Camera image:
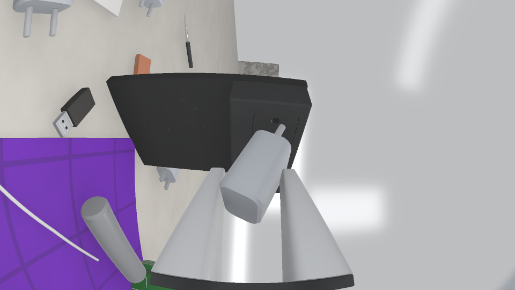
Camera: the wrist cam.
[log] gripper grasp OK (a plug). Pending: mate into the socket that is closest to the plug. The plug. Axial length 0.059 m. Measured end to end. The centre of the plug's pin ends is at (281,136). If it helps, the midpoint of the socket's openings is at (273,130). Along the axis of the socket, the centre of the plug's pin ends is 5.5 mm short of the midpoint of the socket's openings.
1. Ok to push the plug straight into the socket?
No. Swing the plug's rear end 25° right and 4° to the far side, pivoting on its leading end. Twist it 3° clockwise, as seen from its rear end. Move the plug 4.7 mm left. Then slide it straight in.
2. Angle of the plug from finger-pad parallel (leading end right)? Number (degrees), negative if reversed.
26
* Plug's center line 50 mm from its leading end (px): (247,194)
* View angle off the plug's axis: 47°
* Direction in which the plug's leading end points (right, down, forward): [0.43, -0.67, 0.61]
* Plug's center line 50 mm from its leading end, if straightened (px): (285,202)
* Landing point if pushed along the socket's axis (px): (280,130)
